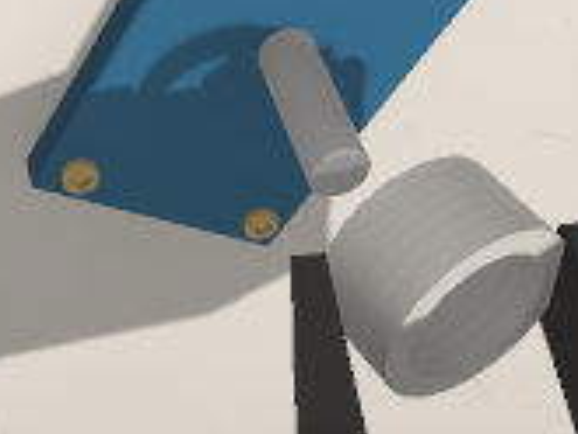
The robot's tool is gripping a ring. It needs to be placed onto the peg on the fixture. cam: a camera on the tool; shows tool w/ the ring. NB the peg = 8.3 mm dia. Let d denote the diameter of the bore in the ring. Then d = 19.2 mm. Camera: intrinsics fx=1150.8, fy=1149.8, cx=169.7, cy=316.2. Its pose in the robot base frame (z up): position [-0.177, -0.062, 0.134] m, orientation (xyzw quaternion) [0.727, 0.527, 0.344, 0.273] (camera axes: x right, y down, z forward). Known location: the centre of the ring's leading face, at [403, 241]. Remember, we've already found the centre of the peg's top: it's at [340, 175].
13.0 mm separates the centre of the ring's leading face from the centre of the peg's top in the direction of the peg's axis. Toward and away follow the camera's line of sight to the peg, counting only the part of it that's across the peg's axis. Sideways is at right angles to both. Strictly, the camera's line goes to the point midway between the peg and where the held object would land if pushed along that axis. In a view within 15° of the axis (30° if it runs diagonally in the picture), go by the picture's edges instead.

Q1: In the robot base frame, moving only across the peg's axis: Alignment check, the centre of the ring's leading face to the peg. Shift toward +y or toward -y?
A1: -y
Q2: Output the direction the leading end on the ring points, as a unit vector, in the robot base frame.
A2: [-0.03, -0.29, -0.96]
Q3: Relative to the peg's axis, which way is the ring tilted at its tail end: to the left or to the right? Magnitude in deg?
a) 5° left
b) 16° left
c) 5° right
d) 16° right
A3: d
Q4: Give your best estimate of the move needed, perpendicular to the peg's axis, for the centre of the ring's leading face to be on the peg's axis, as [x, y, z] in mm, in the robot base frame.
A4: [-0.5, -3.9, 0.0]
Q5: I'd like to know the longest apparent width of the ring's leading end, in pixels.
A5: 214 px
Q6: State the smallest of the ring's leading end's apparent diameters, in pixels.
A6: 108 px
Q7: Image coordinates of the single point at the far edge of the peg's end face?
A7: [348, 192]
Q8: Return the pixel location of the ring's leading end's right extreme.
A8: [487, 177]
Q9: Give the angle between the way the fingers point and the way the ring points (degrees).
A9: 25°
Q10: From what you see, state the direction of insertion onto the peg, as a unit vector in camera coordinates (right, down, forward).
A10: [-0.21, -0.76, 0.61]
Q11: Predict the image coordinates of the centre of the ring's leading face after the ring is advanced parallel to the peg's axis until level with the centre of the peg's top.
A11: [369, 169]
